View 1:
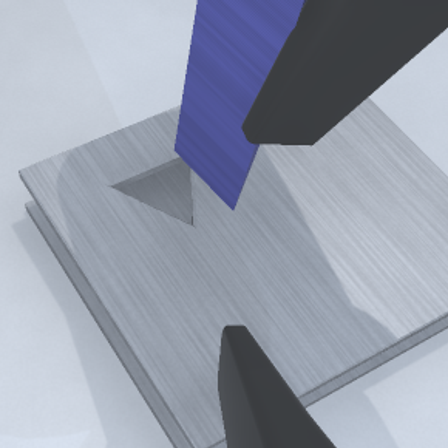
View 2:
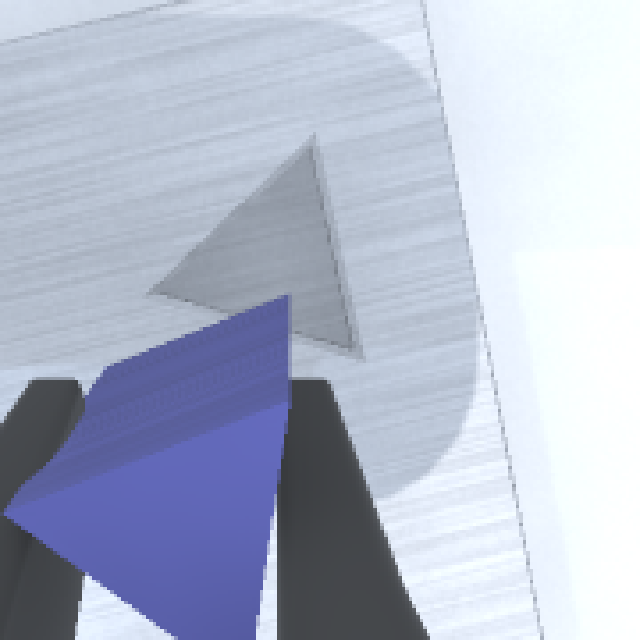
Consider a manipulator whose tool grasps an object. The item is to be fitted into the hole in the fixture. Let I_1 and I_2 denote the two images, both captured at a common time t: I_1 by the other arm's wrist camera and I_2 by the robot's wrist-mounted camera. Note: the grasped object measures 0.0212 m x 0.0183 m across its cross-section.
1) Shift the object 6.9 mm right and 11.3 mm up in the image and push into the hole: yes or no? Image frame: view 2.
No. Swing the object's back end 5° right, pivoting on its tip. Roll it 21° counterclockwise, as seen from its back end. Then make that move, and push it straight in.
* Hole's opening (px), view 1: [164, 185]
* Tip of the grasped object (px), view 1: [222, 167]
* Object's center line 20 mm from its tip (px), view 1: [240, 103]
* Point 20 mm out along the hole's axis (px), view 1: [171, 122]
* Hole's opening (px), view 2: [275, 265]
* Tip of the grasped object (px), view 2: [218, 383]
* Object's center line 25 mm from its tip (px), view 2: [205, 435]
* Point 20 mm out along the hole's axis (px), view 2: [292, 289]
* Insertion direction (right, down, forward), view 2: [-0.09, -0.26, 0.96]
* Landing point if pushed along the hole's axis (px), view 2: [214, 365]
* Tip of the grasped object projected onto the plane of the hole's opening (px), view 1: [216, 196]
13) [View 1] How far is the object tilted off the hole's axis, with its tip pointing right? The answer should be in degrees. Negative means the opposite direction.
-2
